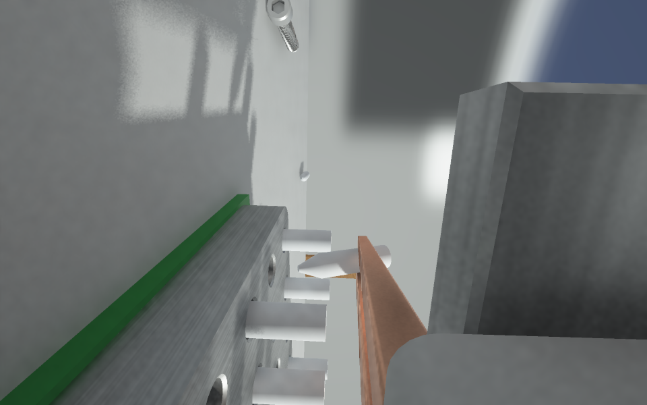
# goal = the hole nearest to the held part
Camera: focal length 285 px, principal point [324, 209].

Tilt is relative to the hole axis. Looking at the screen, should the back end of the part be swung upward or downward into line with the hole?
downward
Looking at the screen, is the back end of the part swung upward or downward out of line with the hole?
upward
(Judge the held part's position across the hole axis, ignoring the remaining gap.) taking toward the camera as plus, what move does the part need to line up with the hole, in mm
+3.8 mm
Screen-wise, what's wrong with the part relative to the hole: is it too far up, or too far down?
It's too far up on the screen.
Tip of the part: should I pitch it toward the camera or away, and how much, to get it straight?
Away, 21.5°
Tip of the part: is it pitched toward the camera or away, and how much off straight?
Toward, 21.5°
